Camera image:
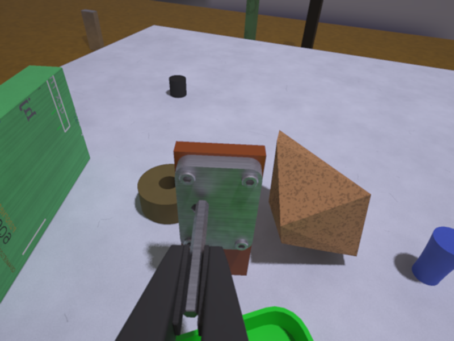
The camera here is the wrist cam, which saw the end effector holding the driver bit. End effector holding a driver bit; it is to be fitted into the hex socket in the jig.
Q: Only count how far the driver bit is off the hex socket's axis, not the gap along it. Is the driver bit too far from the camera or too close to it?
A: Too close to the camera, by 6 mm.
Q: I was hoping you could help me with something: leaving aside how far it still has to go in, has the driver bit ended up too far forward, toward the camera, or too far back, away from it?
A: forward
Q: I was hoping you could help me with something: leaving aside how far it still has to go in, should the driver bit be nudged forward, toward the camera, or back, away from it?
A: back
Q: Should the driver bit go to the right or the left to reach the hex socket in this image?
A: The left
